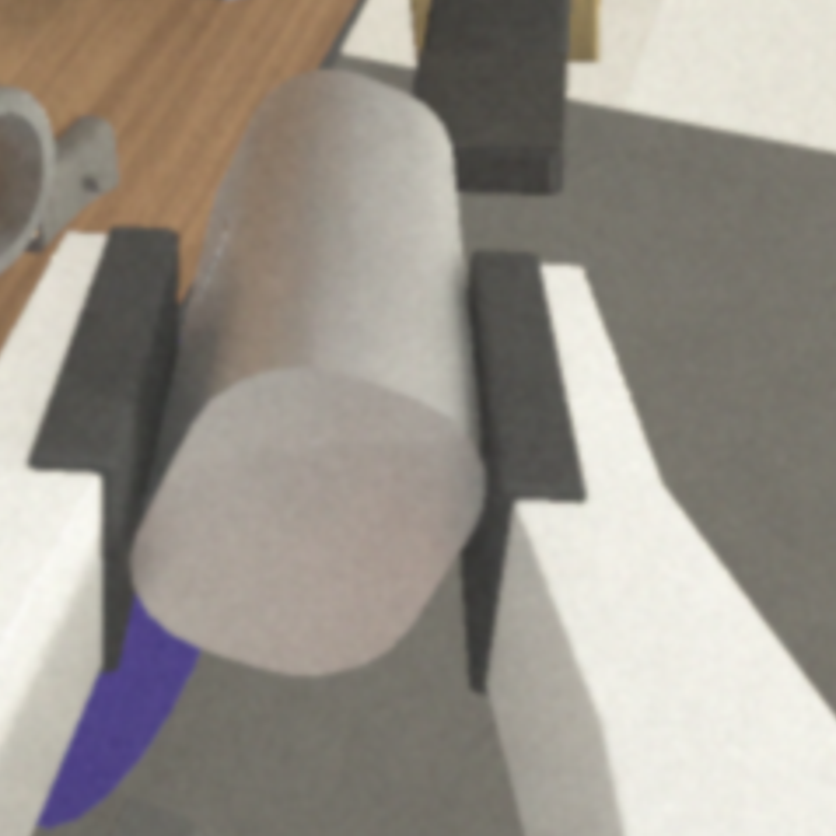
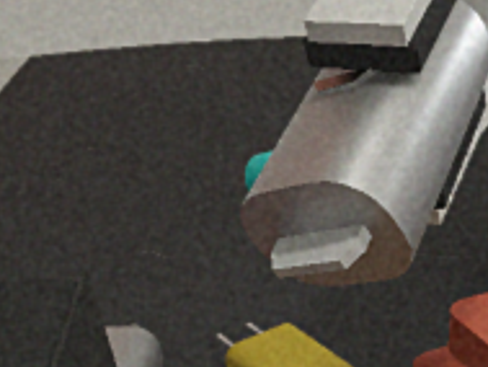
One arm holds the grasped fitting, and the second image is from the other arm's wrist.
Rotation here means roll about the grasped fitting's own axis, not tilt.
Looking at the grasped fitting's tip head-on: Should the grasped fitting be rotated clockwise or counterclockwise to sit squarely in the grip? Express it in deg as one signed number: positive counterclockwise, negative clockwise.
-21
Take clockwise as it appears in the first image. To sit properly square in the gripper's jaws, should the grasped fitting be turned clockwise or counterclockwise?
Counterclockwise
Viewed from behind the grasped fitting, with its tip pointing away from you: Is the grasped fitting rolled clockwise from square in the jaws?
Yes
